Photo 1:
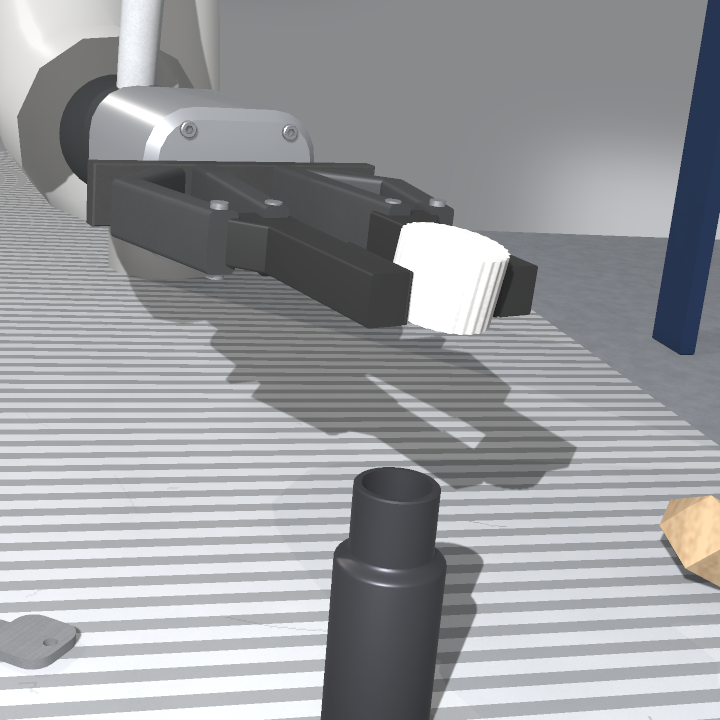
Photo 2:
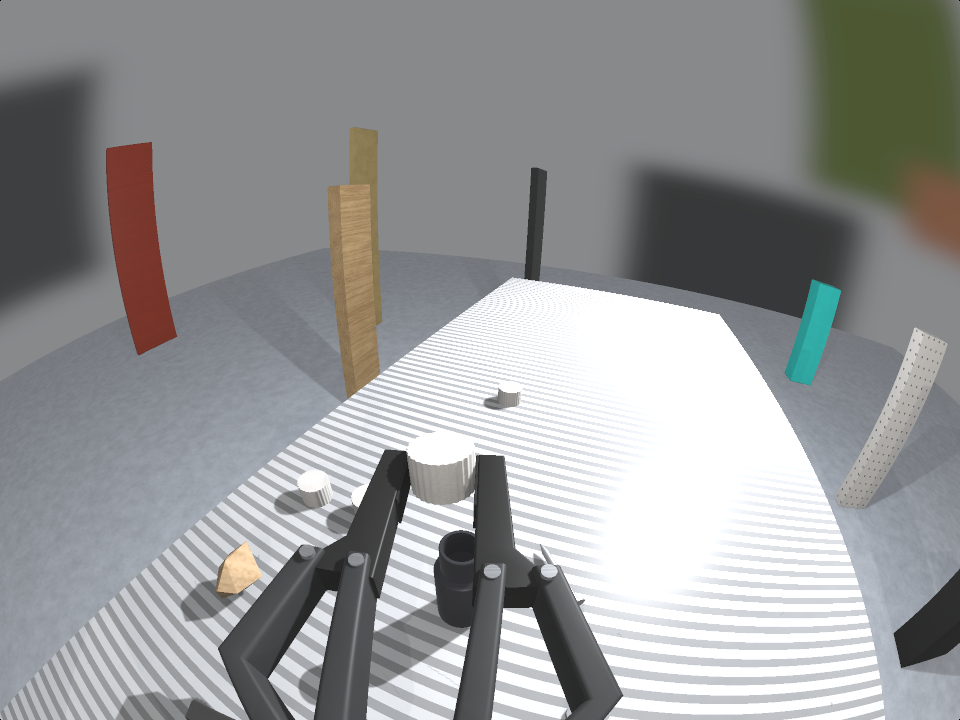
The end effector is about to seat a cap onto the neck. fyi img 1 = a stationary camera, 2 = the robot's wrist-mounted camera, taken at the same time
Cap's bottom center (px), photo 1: (436, 311)
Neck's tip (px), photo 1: (397, 483)
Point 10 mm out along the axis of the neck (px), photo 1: (401, 445)
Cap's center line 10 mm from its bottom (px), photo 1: (447, 271)
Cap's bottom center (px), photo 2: (443, 485)
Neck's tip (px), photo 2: (461, 546)
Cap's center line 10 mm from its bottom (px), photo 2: (441, 463)
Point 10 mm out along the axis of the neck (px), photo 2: (461, 534)
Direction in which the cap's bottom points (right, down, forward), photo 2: [0.03, 0.96, 0.29]
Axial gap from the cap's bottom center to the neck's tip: 41.9 mm
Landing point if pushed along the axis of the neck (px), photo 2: (446, 546)
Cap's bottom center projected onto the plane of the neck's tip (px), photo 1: (419, 478)

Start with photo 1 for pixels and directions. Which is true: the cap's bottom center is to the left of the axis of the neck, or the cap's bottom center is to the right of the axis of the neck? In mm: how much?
5.2 mm right

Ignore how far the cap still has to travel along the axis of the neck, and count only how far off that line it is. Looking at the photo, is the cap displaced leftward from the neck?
No

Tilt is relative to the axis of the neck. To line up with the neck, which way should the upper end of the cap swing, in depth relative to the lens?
Away from the lens

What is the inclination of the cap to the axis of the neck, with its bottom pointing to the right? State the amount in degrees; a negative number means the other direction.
-9

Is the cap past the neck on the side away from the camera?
Yes

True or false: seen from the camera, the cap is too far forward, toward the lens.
False
